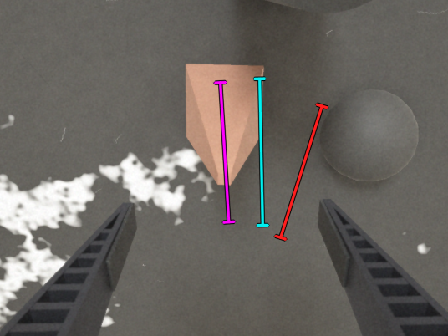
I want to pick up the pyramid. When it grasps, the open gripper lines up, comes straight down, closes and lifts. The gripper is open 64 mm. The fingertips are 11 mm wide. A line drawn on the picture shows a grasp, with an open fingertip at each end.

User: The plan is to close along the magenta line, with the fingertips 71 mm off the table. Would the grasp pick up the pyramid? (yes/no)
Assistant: yes
